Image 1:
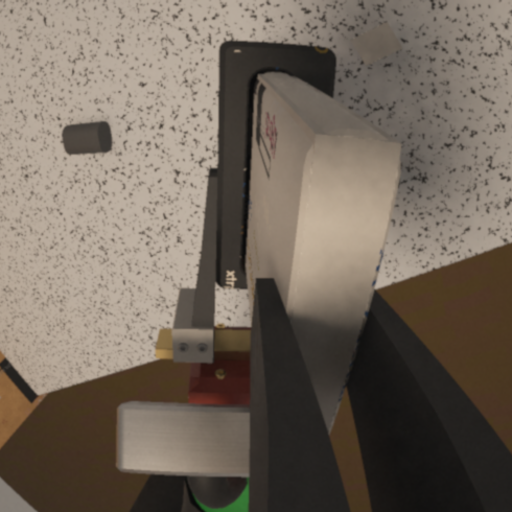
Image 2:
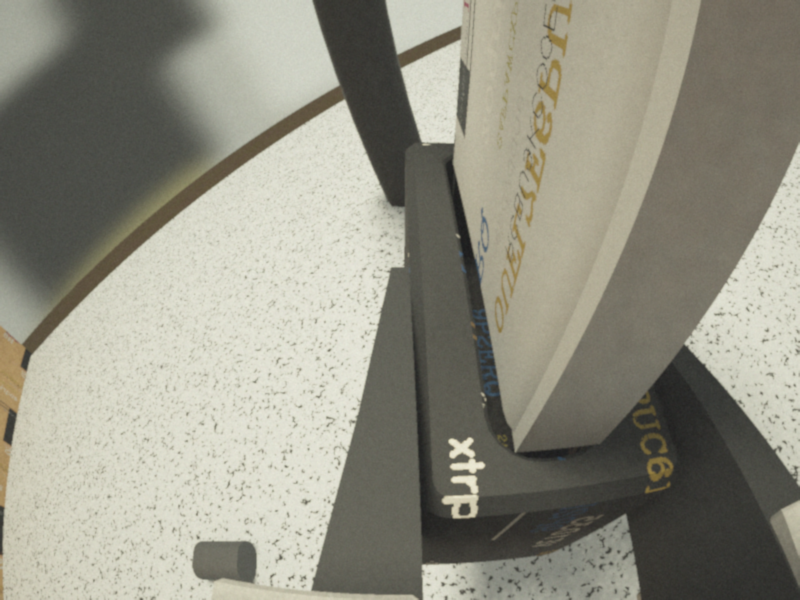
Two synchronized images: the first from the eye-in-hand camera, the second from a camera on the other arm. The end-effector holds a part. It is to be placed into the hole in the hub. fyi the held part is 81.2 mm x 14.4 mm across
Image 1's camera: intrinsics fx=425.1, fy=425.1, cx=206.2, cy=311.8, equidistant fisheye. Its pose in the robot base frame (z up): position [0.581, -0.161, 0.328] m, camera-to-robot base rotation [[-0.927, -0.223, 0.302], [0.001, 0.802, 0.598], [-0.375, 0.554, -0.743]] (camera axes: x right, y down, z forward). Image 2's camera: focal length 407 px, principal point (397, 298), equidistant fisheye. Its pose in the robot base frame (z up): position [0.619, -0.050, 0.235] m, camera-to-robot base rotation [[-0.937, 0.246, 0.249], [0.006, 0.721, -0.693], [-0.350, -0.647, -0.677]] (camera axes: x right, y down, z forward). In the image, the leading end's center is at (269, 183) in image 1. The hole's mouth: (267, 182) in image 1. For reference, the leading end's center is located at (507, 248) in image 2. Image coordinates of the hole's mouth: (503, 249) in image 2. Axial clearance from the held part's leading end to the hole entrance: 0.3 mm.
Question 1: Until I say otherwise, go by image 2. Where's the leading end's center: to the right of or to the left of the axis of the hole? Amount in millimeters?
0.8 mm right

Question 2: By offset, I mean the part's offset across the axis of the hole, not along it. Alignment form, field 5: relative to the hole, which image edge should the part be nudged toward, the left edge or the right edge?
Left edge
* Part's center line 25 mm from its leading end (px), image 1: (278, 209)
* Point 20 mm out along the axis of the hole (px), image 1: (273, 202)
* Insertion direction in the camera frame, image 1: [0.03, -0.60, 0.80]
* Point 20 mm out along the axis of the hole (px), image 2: (522, 156)
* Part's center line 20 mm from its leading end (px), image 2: (526, 155)
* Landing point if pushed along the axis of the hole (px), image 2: (507, 249)
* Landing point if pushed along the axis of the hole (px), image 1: (269, 182)
